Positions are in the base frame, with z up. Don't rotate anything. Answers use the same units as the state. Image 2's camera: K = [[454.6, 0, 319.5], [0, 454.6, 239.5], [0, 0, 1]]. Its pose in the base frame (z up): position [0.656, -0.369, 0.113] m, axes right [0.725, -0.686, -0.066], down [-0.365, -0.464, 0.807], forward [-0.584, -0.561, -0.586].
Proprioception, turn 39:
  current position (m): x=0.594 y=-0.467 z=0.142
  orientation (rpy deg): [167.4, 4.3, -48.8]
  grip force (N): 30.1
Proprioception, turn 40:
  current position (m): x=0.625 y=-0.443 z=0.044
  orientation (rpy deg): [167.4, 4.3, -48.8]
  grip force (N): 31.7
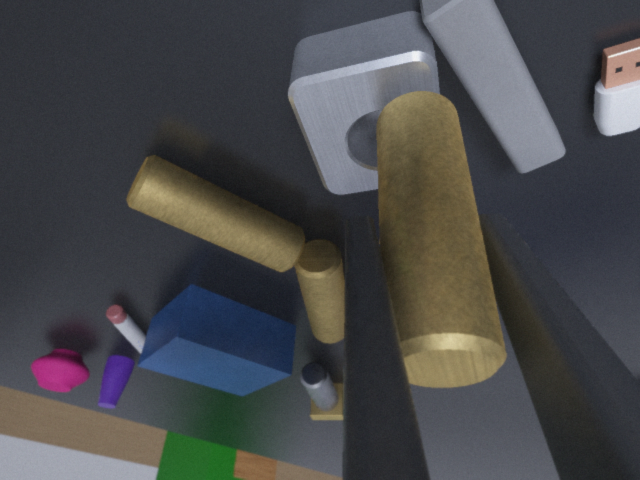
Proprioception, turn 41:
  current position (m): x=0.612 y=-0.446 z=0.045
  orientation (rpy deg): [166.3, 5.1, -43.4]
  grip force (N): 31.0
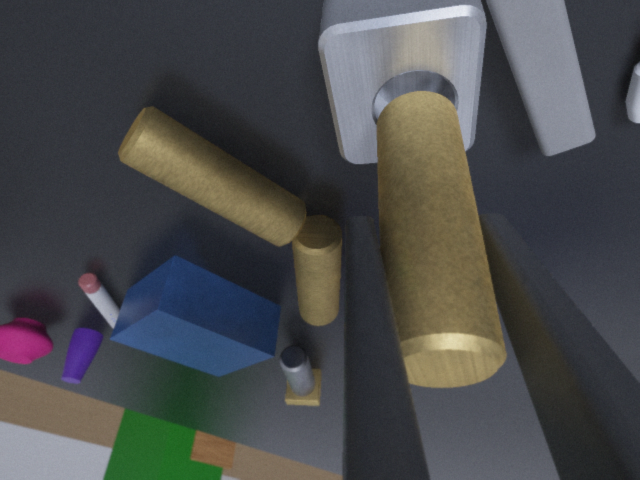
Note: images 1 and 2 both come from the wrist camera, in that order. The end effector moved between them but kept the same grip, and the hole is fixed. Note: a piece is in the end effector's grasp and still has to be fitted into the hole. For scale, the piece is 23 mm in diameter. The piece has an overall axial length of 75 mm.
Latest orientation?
[166.3, 5.1, -43.4]
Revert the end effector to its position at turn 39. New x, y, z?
x=0.594 y=-0.467 z=0.142
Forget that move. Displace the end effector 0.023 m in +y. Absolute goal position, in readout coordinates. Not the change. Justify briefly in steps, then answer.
Now at x=0.612 y=-0.446 z=0.045
Move by x=0.000 y=0.023 z=0.000
x: 0.612 + 0.000 = 0.612
y: -0.446 + 0.023 = -0.423
z: 0.045 + 0.000 = 0.045
Final answer: x=0.612 y=-0.423 z=0.045
